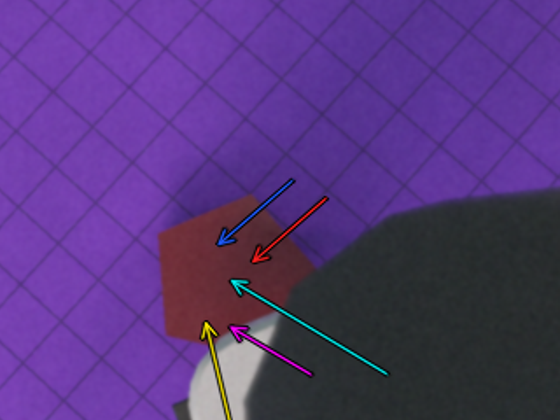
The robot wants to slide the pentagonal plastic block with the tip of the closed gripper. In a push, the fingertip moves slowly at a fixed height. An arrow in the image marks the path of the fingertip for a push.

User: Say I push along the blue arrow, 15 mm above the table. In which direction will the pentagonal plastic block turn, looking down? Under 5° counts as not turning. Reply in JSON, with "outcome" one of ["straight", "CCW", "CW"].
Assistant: {"outcome": "CCW"}
